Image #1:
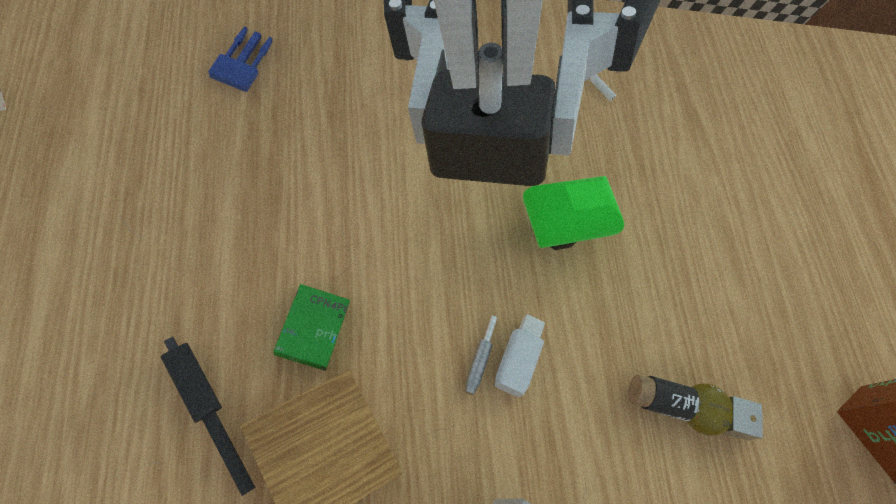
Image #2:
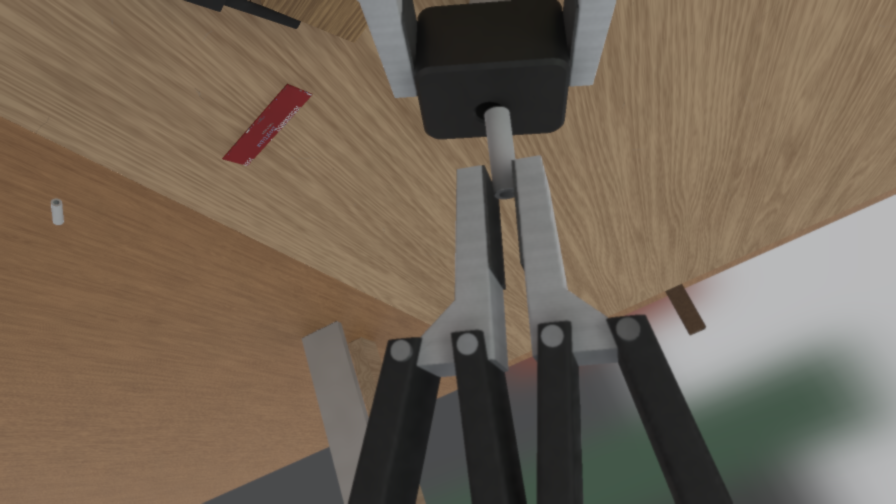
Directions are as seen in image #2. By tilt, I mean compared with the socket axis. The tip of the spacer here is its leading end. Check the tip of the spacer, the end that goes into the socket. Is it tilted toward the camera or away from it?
Toward the camera

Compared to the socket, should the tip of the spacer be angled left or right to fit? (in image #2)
Right.

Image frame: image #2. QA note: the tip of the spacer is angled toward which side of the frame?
Left

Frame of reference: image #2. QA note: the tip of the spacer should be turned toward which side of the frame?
Right

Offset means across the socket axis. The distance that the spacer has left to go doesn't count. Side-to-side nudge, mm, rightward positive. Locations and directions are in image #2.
-2.1 mm
